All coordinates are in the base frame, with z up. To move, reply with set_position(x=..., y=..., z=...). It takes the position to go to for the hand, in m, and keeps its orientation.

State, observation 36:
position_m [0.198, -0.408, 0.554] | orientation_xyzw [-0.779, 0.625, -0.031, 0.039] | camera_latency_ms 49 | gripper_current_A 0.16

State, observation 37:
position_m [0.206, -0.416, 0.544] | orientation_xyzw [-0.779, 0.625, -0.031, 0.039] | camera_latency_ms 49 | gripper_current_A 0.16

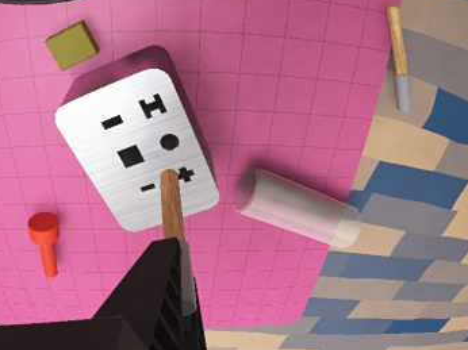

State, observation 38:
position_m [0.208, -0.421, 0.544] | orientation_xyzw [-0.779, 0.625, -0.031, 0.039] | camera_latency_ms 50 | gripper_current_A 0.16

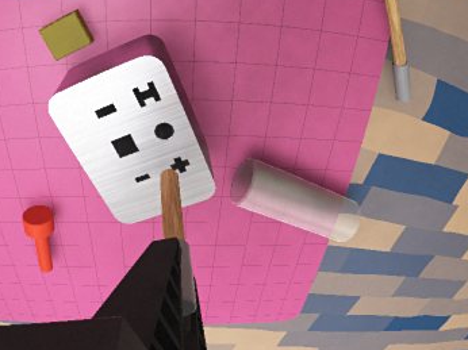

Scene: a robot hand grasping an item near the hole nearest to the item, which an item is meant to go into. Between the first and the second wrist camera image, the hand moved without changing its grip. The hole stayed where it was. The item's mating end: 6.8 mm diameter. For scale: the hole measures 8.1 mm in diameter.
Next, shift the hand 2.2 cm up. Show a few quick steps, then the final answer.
Now at [0.208, -0.421, 0.544]
Move by [0.000, 0.000, 0.022]
x: 0.208 + 0.000 = 0.208
y: -0.421 + 0.000 = -0.421
z: 0.544 + 0.022 = 0.566
Answer: set_position(x=0.208, y=-0.421, z=0.566)
